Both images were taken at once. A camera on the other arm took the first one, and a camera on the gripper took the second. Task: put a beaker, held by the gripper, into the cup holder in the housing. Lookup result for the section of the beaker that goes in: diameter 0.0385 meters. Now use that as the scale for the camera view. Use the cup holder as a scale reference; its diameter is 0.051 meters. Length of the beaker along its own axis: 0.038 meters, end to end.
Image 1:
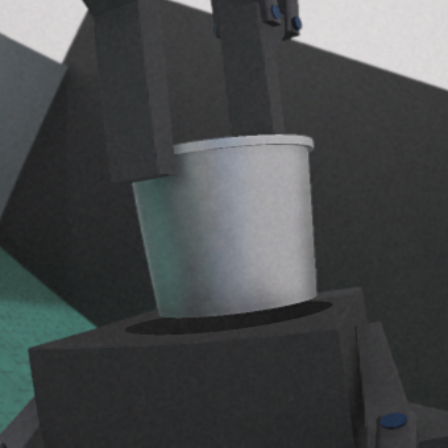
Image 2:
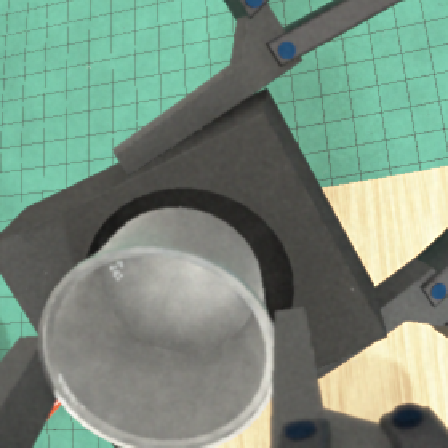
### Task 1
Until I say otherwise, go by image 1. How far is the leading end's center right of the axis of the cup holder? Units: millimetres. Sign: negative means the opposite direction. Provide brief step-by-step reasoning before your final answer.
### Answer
Leading end at x=238, y=305, cup holder at x=228, y=317
Gap along the axis ≈ 2.7 mm
Pushed straight in, it lands at x=239, y=316
Its miss has a component of 10.9 px right
Scale that way ≈ 4.11 px/mm
Offset = 10.9 / 4.11 = 2.7 mm
=> 2.7

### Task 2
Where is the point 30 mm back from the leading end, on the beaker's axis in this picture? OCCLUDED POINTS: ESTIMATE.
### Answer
x=222, y=185

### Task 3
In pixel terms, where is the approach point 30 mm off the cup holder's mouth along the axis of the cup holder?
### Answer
x=212, y=197

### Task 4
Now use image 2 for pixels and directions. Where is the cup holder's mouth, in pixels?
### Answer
x=187, y=287

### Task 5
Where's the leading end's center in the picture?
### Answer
x=180, y=283

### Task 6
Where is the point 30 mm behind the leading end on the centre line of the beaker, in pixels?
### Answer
x=161, y=340

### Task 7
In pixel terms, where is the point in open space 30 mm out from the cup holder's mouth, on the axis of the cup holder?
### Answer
x=171, y=344

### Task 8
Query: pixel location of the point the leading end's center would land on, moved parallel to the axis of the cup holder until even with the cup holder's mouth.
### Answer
x=181, y=278
